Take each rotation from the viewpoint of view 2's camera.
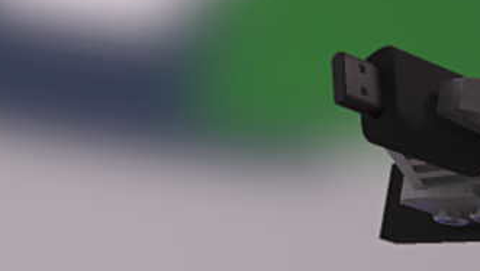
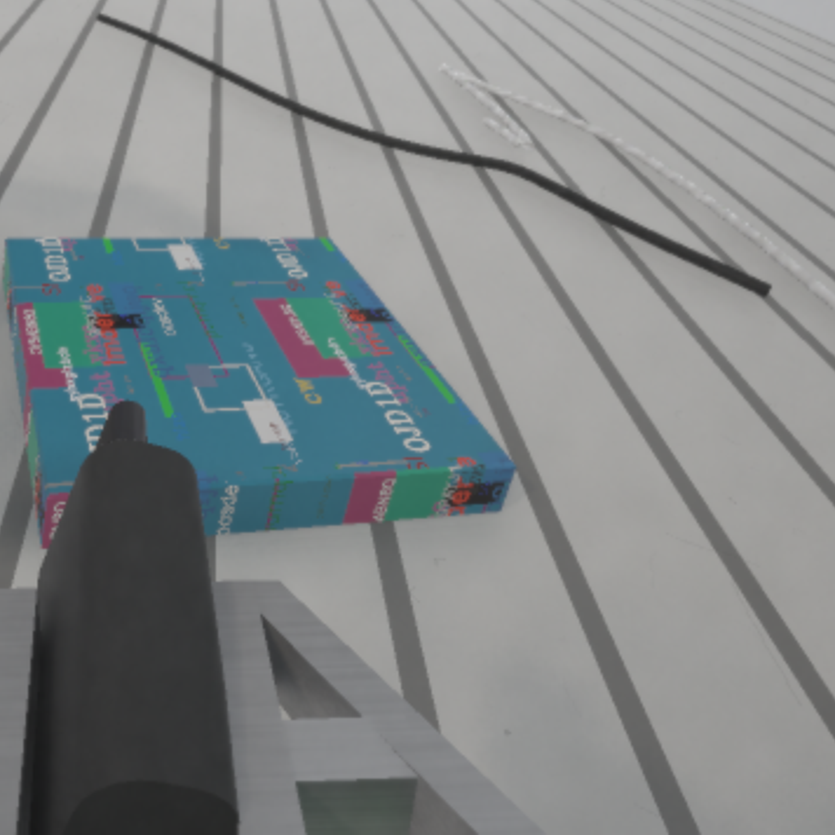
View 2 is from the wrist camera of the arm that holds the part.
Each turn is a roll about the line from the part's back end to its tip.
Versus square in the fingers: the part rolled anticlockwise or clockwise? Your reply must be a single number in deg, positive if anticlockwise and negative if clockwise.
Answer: -19

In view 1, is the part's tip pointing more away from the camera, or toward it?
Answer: Toward

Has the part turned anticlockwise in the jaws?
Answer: No
